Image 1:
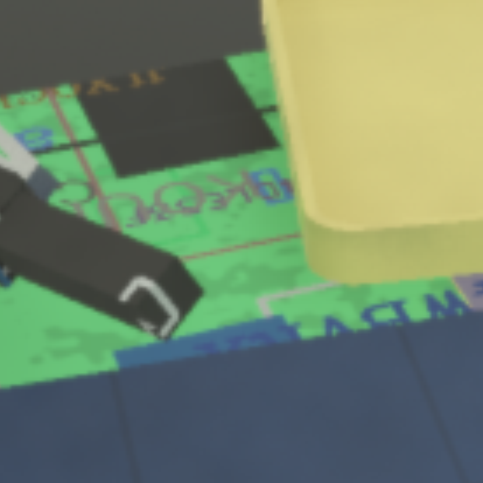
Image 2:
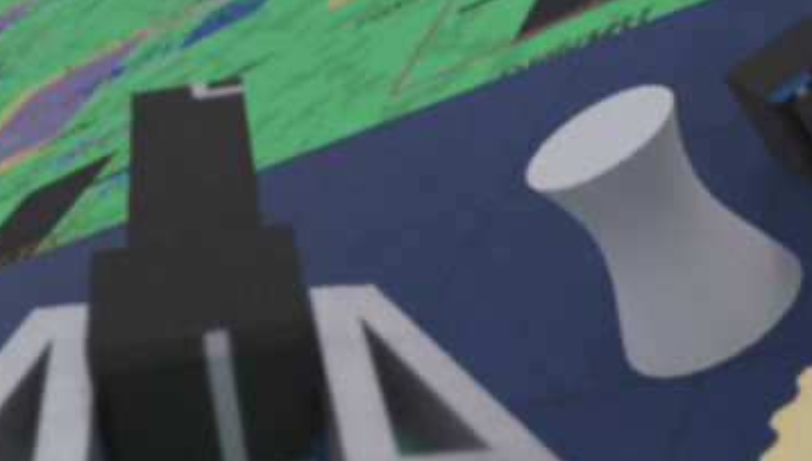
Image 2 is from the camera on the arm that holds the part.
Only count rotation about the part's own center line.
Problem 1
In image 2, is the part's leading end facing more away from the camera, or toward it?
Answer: away
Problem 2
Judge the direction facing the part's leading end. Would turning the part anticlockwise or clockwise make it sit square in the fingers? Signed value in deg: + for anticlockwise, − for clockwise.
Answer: 5
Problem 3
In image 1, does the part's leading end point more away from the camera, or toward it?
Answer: toward
